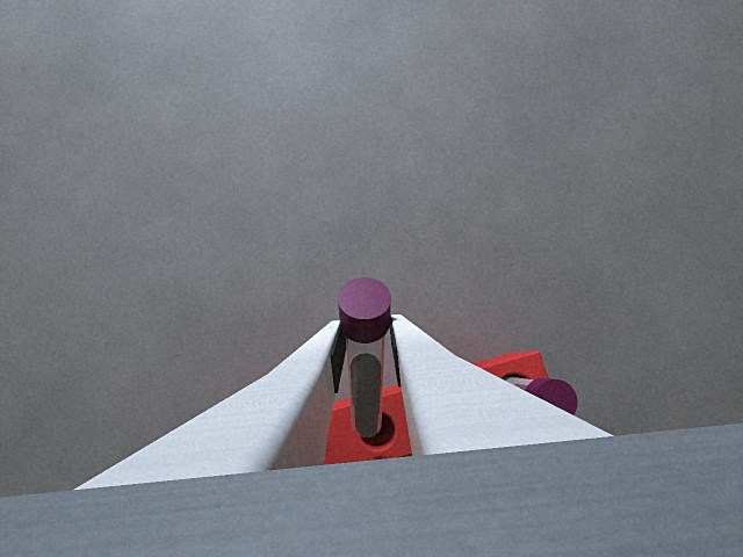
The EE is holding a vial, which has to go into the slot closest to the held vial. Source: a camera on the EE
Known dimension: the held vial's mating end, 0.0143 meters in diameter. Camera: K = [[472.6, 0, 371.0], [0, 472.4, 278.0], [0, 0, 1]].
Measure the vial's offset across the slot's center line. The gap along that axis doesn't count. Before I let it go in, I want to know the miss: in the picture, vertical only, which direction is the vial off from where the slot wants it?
Up

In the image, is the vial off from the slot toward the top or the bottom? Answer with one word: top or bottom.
top

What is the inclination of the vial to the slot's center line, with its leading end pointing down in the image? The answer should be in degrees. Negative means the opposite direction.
+31

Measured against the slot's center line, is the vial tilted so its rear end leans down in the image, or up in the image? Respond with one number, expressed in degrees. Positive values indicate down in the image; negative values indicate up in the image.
-31

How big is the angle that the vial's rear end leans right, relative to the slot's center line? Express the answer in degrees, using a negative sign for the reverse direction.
0

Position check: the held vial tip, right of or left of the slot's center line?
Left

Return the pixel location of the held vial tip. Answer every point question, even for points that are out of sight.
(366, 423)

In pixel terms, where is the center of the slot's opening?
(377, 431)

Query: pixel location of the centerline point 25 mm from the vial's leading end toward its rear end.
(366, 400)

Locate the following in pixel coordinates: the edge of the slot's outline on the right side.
(395, 431)

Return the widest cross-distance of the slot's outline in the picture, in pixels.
37 px

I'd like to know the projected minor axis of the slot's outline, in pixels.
35 px

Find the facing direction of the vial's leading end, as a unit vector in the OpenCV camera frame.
[0.00, 0.65, 0.76]

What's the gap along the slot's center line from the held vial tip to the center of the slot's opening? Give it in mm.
Unclear from nearly end-on: probably 4 to 30 mm. A look from the side would settle it.

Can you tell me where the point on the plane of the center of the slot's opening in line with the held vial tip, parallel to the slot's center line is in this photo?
(366, 420)

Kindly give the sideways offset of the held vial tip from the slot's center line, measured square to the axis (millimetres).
7.7 mm
